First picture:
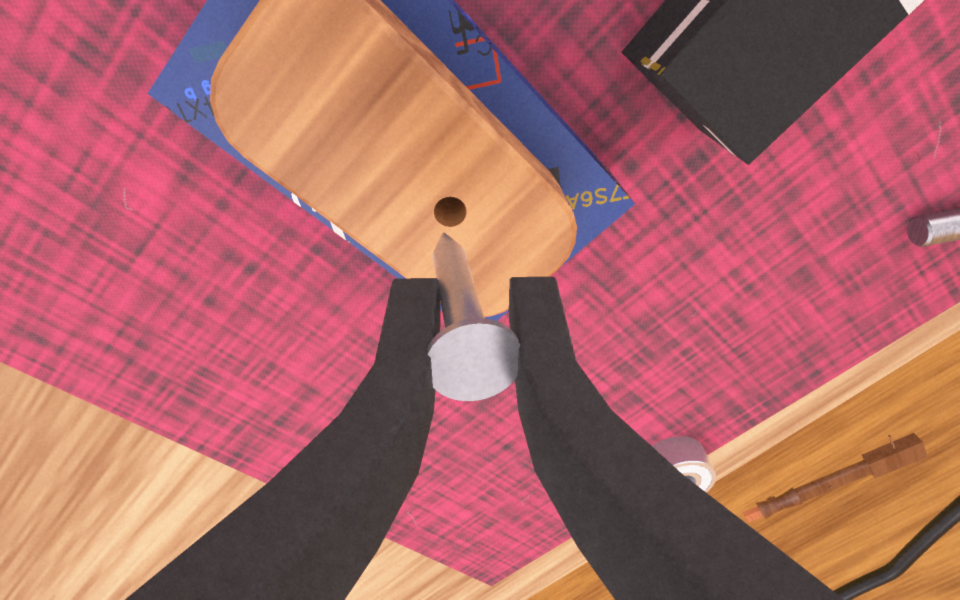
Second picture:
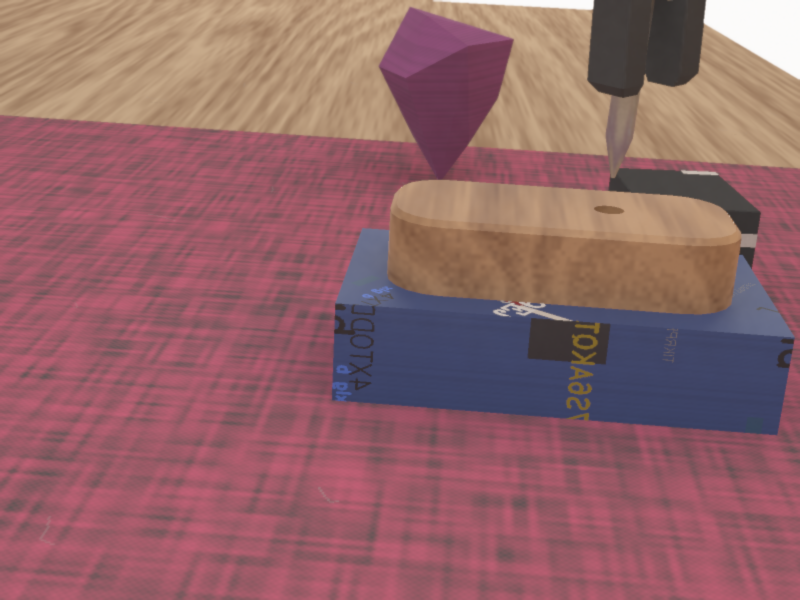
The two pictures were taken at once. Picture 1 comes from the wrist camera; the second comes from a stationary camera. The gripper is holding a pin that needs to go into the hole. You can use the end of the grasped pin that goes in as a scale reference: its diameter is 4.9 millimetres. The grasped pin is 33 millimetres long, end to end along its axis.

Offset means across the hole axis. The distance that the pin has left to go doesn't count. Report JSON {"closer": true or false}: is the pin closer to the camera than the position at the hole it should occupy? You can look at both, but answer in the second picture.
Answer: {"closer": true}
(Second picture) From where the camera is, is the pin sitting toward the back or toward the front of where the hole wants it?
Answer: front
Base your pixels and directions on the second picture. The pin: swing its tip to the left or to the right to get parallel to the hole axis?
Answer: Right
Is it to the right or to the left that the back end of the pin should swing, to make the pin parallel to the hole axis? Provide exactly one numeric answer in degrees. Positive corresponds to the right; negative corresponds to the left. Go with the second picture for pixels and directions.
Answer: -2
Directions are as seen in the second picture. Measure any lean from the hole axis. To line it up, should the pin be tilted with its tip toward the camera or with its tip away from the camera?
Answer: Tilt it 5° with its tip away from the camera.
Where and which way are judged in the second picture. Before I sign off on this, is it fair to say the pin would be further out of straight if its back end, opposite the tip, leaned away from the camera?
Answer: Yes
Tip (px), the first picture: (443, 234)
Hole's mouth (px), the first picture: (450, 212)
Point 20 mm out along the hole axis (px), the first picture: (454, 273)
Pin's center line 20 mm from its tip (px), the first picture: (459, 302)
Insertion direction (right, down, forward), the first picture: [-0.07, -0.56, 0.83]
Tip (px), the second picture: (612, 177)
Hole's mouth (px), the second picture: (609, 209)
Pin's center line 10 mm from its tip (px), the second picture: (621, 122)
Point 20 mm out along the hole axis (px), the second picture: (621, 100)
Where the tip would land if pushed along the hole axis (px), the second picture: (608, 212)
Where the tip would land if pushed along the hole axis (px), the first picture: (443, 217)
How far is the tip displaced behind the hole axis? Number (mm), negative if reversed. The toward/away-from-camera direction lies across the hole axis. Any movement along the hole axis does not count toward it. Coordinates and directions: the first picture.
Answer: 1
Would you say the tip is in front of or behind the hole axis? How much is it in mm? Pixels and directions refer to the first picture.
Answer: 1 mm behind
